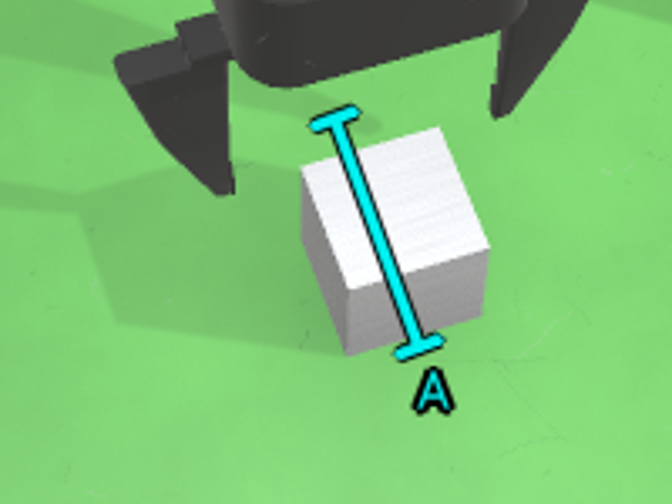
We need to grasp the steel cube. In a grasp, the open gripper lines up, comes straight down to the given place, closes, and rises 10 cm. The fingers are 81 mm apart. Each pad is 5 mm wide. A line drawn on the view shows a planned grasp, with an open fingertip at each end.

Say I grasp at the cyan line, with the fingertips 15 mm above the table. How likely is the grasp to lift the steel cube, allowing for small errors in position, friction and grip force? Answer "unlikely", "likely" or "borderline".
likely
